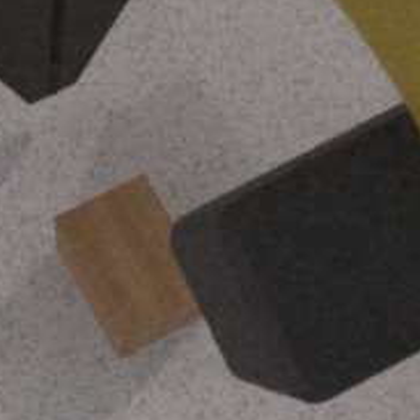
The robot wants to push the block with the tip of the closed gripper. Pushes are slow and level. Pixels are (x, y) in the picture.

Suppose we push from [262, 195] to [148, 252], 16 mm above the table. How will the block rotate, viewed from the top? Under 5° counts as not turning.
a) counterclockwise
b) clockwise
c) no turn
c
